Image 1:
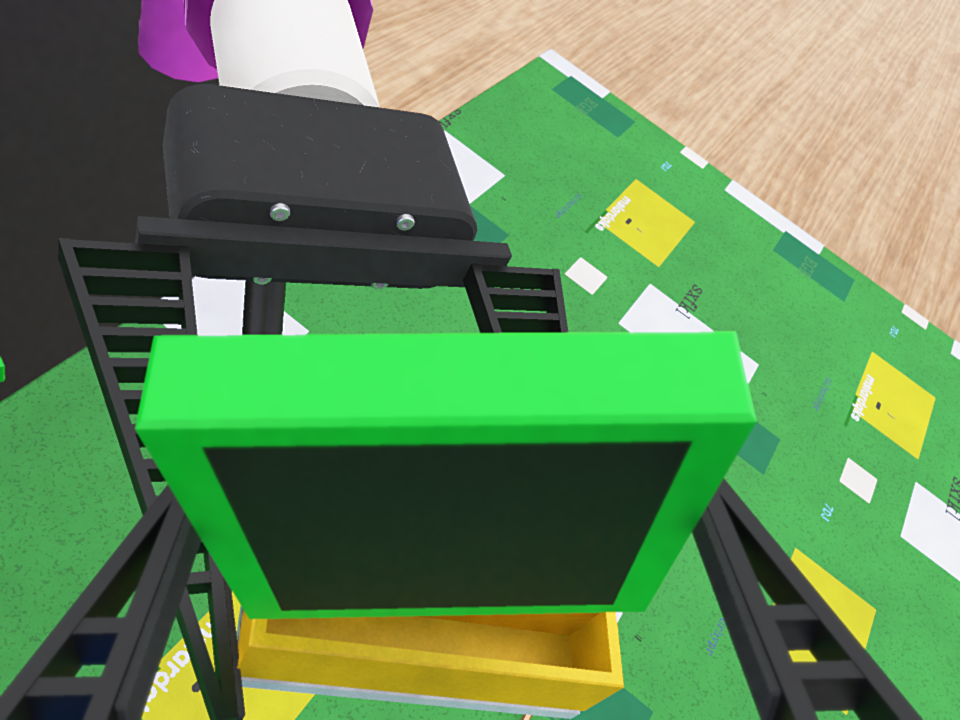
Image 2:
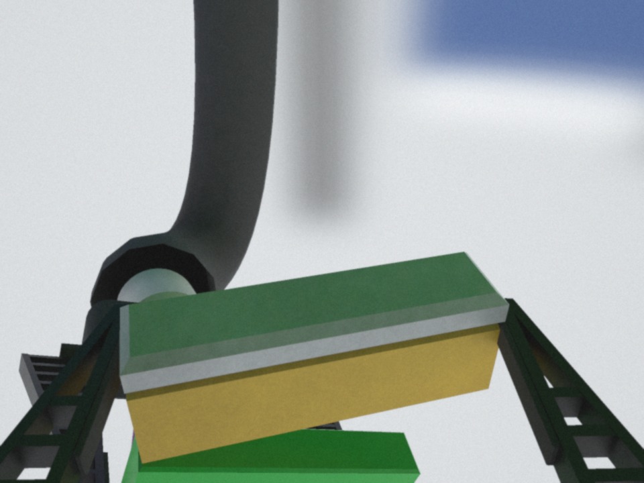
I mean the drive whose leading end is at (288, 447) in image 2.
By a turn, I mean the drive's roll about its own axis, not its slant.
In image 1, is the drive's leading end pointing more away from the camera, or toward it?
Away
